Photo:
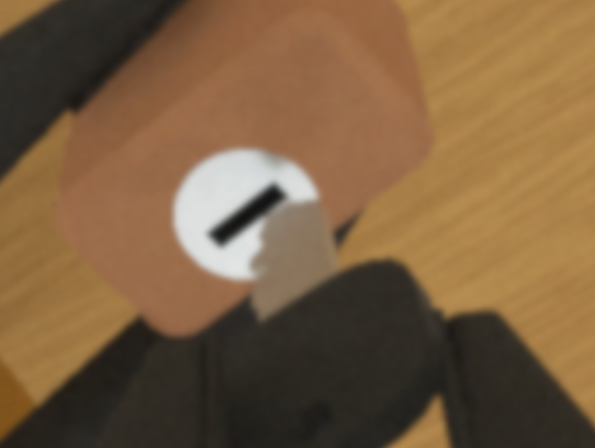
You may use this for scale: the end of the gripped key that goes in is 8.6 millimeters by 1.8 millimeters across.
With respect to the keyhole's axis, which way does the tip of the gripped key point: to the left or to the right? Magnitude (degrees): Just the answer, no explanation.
3° left
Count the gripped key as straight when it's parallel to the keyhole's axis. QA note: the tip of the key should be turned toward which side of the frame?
Right
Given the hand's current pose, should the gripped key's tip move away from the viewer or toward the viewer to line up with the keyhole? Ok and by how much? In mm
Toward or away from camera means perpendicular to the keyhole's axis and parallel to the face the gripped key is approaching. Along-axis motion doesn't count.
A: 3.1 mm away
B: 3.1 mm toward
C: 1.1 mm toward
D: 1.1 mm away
A
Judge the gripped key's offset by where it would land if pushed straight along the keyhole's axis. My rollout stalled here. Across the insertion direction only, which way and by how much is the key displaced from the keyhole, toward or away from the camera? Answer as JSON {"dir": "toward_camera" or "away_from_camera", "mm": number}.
{"dir": "toward_camera", "mm": 3.1}
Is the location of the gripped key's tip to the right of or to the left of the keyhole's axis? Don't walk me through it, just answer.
right
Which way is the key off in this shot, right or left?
It's off to the right.
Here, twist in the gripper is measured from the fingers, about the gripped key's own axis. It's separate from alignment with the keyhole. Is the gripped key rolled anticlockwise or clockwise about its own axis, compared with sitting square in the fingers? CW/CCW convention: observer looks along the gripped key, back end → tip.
anticlockwise
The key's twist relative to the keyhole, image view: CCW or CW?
CW
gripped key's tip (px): [282, 215]
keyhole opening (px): [247, 215]
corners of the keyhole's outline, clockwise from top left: [204, 233], [274, 179], [290, 196], [220, 249]
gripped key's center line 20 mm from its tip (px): [301, 323]
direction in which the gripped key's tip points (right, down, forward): [-0.07, -0.40, 0.91]
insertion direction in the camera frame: [-0.02, -0.40, 0.92]
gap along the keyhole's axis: 6.3 mm
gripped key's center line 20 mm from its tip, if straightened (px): [288, 322]
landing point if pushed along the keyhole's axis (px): [280, 186]
